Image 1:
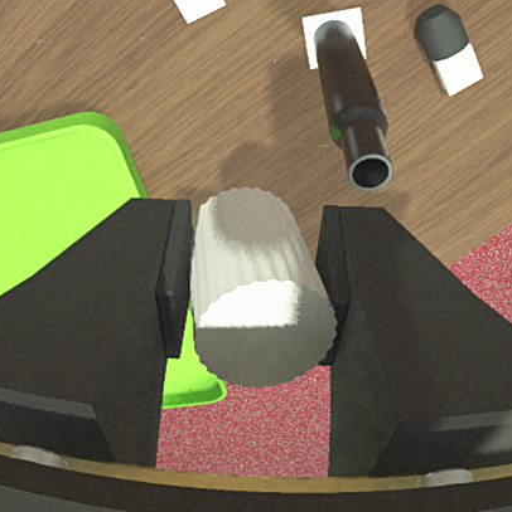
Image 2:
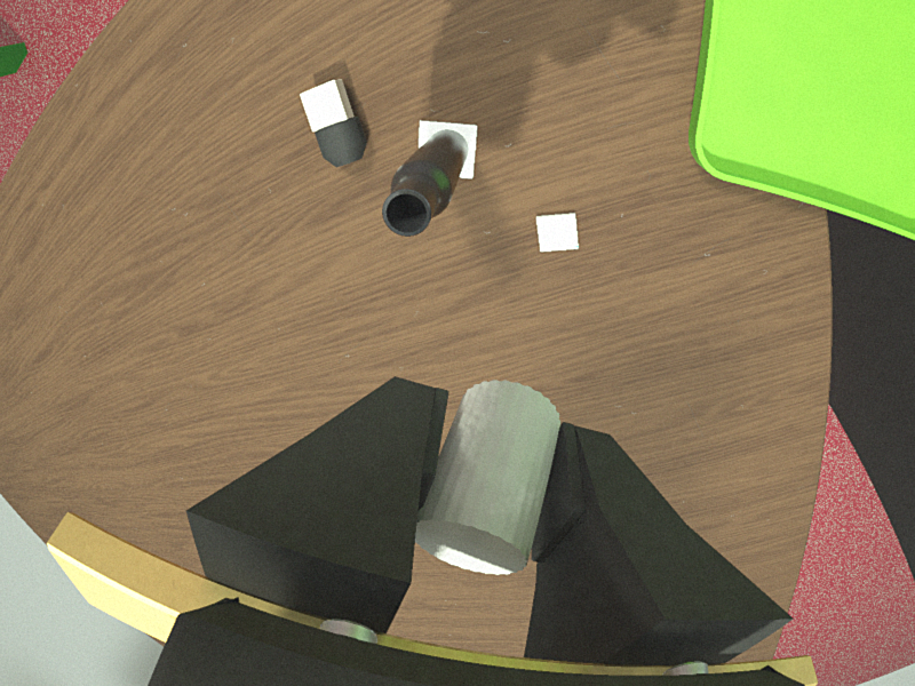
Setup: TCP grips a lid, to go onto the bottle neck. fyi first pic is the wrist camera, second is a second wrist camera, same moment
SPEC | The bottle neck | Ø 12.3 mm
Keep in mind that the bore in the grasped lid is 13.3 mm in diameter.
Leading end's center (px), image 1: (242, 235)
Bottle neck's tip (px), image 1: (370, 173)
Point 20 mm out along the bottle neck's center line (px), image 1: (382, 224)
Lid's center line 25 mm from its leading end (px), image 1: (263, 325)
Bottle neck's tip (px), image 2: (406, 213)
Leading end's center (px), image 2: (510, 415)
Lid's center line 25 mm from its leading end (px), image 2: (472, 534)
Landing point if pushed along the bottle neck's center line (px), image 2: (509, 306)
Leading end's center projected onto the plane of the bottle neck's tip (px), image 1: (251, 114)
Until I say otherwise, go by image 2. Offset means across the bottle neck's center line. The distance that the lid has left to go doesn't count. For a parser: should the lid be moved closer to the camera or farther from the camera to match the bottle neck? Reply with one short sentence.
It should be moved closer to the camera.
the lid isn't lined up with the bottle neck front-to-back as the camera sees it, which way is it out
back, away from the camera
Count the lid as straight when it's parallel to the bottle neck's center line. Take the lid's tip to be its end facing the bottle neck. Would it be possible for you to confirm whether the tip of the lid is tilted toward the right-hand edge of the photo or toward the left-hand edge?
It is tilted toward the right-hand edge.
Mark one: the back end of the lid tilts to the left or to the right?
left
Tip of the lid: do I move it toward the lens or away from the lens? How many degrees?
Away from the lens, 13°
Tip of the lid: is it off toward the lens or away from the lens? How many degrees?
Toward the lens, 13°
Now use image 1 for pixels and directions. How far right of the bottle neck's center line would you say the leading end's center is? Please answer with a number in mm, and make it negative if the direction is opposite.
-28.3
